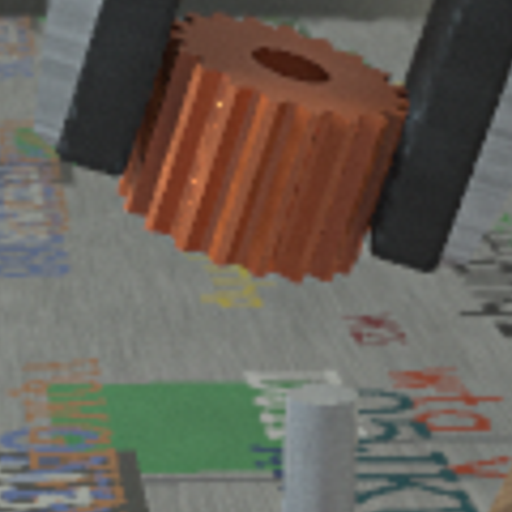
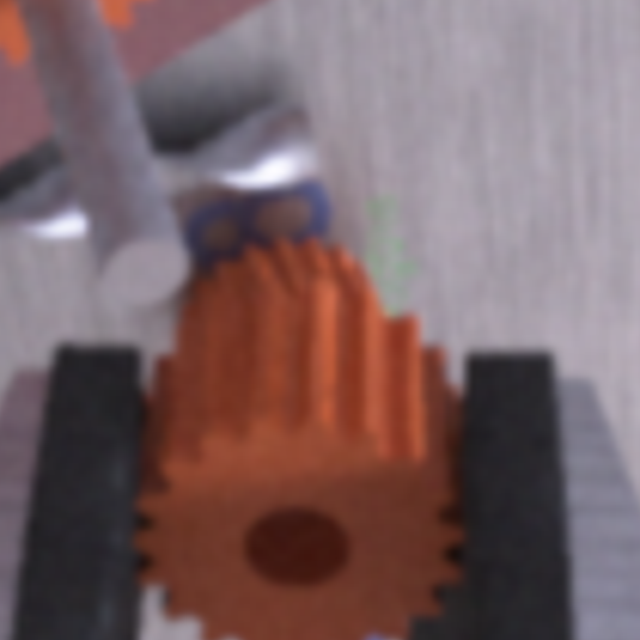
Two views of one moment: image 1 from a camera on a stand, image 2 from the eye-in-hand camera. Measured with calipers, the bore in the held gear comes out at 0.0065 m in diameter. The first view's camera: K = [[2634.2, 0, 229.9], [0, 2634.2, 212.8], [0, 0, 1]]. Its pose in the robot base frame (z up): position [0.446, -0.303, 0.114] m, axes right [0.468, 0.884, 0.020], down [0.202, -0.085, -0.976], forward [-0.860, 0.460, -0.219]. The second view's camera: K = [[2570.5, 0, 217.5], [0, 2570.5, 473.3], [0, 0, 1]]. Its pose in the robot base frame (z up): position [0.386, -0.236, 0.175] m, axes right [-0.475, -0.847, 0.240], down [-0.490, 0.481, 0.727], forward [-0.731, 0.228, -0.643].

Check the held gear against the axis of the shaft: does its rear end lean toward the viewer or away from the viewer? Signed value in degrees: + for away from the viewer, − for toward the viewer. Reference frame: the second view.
-12

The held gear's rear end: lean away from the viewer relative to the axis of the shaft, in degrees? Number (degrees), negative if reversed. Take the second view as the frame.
-12

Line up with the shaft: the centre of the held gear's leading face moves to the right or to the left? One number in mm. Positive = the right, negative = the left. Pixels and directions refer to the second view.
-6.9

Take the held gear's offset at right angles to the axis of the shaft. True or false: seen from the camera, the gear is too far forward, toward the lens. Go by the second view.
False

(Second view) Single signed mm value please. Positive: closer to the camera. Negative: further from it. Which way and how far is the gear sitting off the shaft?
-1.8

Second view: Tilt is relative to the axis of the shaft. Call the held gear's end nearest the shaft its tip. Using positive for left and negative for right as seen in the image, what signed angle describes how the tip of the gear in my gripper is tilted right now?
-14°
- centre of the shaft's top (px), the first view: [322, 394]
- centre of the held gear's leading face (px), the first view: [237, 222]
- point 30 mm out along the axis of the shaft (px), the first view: [332, 24]
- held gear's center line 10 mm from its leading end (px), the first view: [276, 109]
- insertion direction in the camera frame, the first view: [-0.02, 0.98, 0.22]
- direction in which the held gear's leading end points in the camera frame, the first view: [-0.30, 0.89, 0.35]
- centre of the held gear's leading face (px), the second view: [302, 403]
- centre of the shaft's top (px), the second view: [145, 272]
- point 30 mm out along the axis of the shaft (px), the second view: [257, 615]
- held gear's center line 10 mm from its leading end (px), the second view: [298, 506]
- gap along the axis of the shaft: 13.9 mm
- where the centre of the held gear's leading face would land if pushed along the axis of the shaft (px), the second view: [248, 256]
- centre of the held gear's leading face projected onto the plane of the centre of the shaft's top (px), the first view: [234, 391]

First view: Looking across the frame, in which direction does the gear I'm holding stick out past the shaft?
To the left.

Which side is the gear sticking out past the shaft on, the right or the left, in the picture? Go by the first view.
left
